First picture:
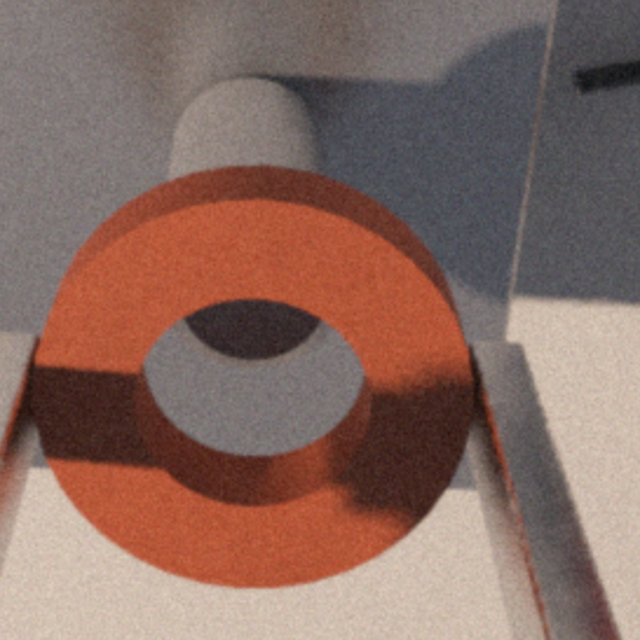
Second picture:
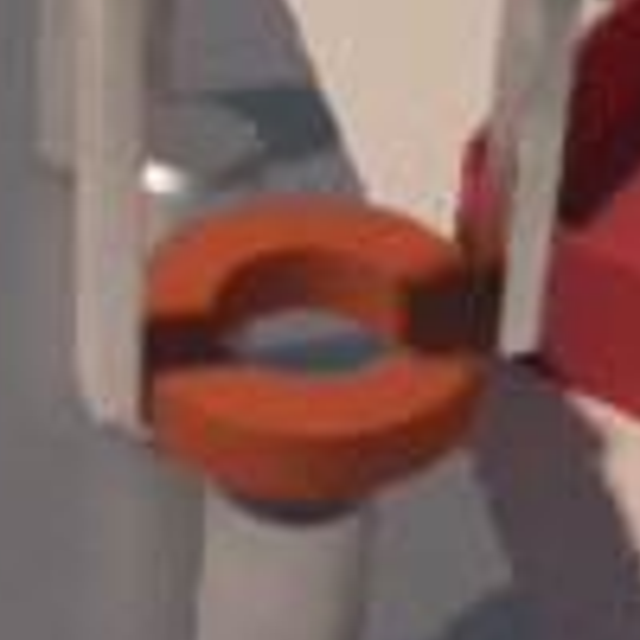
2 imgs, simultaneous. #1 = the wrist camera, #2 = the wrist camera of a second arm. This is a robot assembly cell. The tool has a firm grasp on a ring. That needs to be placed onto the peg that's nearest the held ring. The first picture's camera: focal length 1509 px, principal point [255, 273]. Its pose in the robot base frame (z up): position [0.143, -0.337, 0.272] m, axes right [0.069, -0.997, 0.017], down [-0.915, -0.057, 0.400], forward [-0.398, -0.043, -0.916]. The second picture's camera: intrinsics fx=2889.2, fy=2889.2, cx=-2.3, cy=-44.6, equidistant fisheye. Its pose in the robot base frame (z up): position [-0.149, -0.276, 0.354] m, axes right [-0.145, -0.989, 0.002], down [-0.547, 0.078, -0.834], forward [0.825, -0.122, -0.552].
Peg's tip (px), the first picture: [253, 293]
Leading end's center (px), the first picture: [254, 359]
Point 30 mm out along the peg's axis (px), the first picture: [258, 438]
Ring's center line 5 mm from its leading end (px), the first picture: [253, 383]
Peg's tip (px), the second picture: [296, 453]
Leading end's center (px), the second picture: [306, 373]
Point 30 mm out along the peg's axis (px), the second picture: [315, 248]
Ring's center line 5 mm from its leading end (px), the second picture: [307, 339]
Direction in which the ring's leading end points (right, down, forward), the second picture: [0.04, 0.83, 0.56]
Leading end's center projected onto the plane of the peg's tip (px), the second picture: [298, 460]
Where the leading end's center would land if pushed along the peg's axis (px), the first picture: [252, 302]
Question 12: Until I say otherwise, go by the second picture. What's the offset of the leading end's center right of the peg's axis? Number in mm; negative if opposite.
0.3
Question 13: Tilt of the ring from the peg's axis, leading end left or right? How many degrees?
2° right
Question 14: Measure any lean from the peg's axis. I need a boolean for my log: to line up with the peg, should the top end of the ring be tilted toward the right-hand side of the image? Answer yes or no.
yes
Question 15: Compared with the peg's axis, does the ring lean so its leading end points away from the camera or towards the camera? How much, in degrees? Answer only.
1° away
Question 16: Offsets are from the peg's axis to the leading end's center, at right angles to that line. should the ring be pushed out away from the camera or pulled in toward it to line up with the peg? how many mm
pushed out away from the camera, 1.0 mm
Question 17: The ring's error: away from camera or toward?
Toward the camera.
